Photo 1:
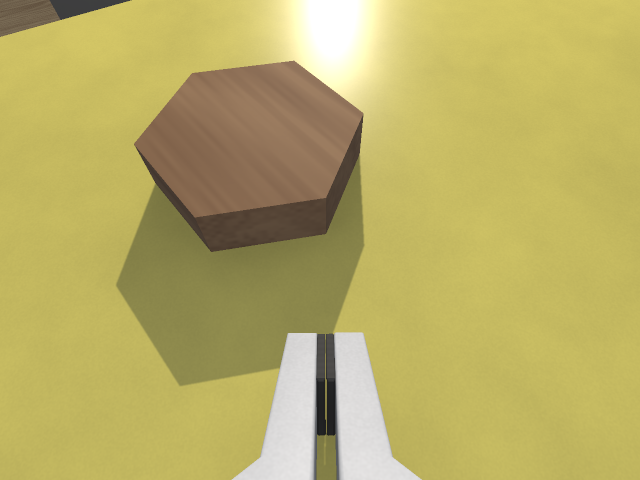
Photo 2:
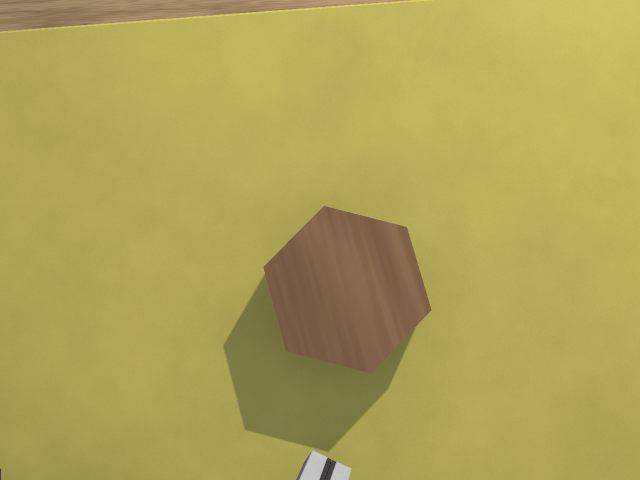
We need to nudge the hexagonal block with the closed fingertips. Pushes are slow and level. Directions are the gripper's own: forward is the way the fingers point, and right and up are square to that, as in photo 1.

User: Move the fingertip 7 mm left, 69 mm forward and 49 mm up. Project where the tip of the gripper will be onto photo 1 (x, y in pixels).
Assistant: (306, 136)

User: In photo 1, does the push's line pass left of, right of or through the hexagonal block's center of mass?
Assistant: Right of it

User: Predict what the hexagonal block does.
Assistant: It slides, and turns counterclockwise by about 25° (seen from above).
